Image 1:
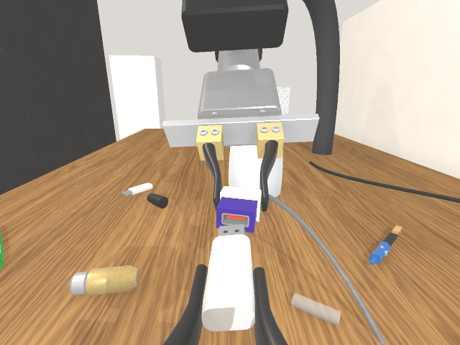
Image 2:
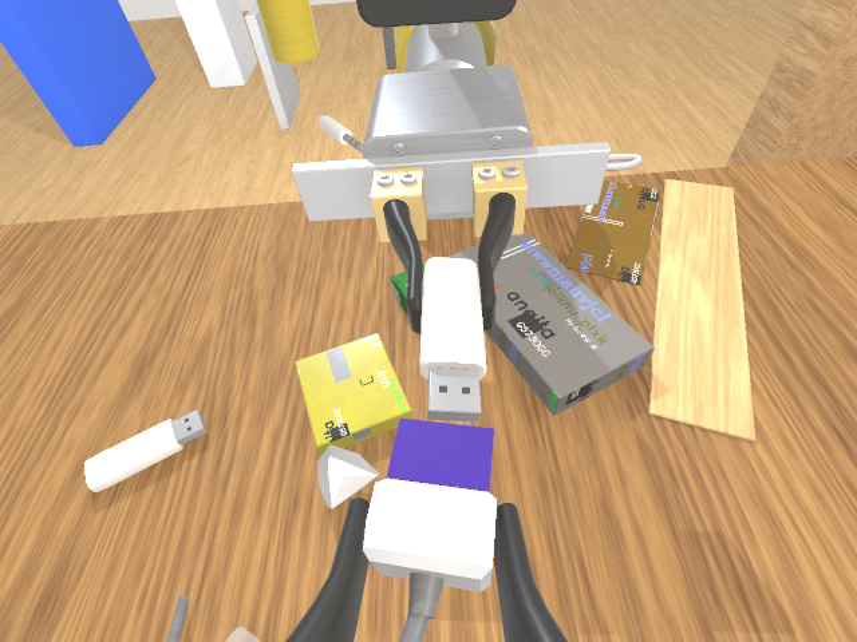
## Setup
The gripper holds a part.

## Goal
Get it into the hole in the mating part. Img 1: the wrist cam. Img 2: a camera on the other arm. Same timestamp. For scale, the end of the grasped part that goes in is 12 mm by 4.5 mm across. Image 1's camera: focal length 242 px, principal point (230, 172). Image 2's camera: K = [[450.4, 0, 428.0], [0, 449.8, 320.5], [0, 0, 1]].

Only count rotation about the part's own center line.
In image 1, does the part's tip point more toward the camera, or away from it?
Away
